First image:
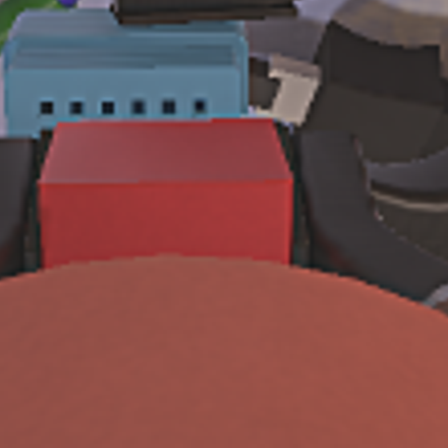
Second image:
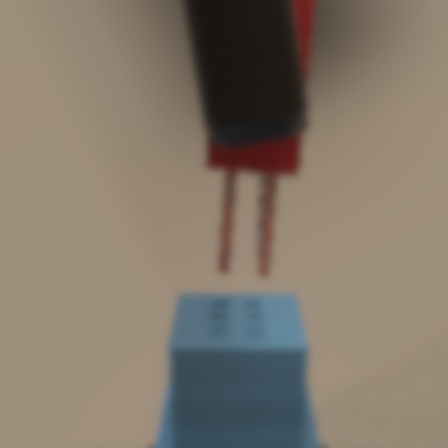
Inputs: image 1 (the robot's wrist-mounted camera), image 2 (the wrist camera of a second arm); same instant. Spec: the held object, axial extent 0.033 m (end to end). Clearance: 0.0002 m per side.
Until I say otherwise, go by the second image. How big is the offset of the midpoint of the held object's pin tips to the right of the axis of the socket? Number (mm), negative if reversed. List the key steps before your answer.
Tip at (242, 257), socket at (237, 318)
Gap along the axis ≈ 6.8 mm
Pushed straight in, it lands at (242, 328)
Its miss has a component of 5.3 px right
Scale that way ≈ 10.27 px/mm
Offset = 5.3 / 10.27 = 0.5 mm
Final answer: 0.5
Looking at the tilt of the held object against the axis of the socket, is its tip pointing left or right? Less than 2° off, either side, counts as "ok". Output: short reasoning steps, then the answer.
Tip at (242, 257)
10 mm back along its center line: (251, 148)
If it were straight, that would be at (243, 147)
The difference has a component of 8.5 px right
At about 10.91 px/mm, that's 8.5 / 10.91 = 0.8 mm
Its tail end leans asin(0.8 / 10) = 5° that way, so its tip points left
Final answer: Left
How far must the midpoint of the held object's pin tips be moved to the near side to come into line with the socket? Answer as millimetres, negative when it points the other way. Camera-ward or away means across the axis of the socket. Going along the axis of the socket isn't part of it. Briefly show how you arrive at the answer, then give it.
The second image: tip at (242, 257), socket at (237, 318)
The first image: tip at (164, 136), socket at (123, 122)
Let g be the gap along the axis, d the offset away from the second image's camera, and s the offset to the right in the second image
s ≈ 0.5 mm
In the second image it looks 5.7 mm out along the axis: 0.98 g + 0.2 d = 5.7
In the first image it looks 4.7 mm across the axis (right is positive): -0.99 d - 0.12 s = 4.7
Solving: g = 6.8 mm, d = -4.8 mm
Final answer: -4.8
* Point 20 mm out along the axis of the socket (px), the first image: (117, 182)
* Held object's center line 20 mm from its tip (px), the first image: (165, 185)
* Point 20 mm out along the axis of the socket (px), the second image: (237, 108)
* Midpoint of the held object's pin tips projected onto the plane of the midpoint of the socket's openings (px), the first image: (165, 117)
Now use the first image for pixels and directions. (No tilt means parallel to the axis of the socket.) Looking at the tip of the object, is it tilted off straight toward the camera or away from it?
Away
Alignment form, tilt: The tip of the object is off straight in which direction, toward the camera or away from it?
The tip is off straight by 4° away from the camera.
